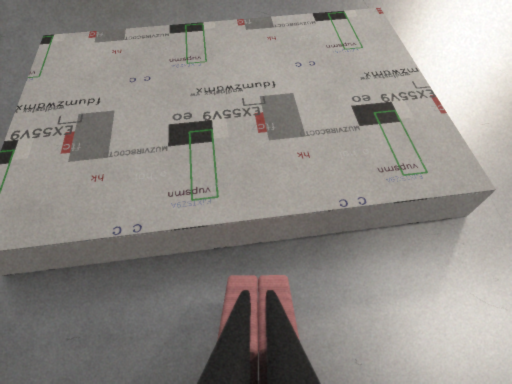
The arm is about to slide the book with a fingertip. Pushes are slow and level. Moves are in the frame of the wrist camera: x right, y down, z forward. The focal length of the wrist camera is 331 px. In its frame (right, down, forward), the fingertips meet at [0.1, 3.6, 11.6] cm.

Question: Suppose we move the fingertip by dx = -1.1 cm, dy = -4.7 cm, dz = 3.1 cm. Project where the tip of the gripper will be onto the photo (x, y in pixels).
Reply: [233, 167]

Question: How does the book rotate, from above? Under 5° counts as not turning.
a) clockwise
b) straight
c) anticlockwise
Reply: b
